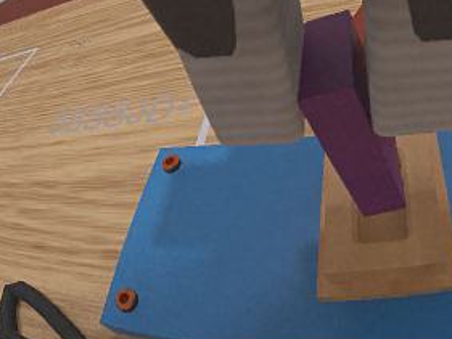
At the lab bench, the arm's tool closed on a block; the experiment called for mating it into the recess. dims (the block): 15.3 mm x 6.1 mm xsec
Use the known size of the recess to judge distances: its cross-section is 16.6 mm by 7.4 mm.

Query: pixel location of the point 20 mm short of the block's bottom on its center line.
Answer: (333, 67)
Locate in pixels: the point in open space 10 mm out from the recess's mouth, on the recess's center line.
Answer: (369, 152)
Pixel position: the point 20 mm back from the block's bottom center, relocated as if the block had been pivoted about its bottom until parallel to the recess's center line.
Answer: (354, 62)
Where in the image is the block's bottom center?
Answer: (379, 169)
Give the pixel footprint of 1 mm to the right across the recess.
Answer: 6.5
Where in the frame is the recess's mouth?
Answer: (379, 192)
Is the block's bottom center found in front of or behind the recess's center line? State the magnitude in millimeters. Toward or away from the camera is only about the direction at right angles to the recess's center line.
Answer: 0 mm
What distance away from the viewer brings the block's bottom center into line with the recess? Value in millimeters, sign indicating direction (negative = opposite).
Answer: 0
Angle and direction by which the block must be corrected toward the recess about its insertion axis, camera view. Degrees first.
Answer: 3.0° clockwise
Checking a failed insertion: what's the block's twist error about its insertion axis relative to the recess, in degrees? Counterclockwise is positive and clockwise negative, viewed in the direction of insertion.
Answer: 3.0°
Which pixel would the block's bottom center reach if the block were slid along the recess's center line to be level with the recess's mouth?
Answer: (384, 189)
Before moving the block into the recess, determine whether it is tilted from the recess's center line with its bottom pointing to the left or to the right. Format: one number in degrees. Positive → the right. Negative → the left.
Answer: 7.4
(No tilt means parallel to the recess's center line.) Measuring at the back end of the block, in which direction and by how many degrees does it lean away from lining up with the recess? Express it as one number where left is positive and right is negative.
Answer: +7.4°
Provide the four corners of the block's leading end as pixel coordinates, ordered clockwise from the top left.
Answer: (357, 137), (393, 127), (406, 208), (363, 217)
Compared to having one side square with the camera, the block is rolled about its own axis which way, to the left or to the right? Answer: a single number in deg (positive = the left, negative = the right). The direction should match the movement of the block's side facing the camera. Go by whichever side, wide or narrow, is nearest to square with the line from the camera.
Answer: 14.3
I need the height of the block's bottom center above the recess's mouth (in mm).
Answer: 5 mm
